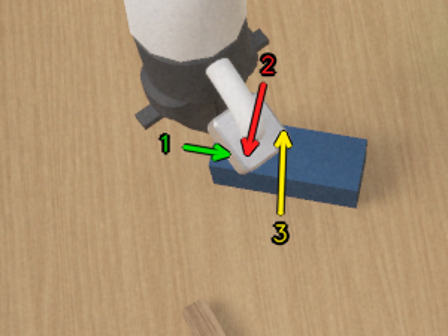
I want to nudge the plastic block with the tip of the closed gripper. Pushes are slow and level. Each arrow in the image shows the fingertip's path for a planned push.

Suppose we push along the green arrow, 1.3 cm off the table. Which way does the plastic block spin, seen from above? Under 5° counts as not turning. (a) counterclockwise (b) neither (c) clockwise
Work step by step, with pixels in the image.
The push goes from (185, 147) to (227, 154).
In the image, it goes mostly right.
The center of mass is at (289, 161).
The push's line passes through the center of mass.
Pushing right, through the center of mass, slides it with almost no turn.
Answer: b
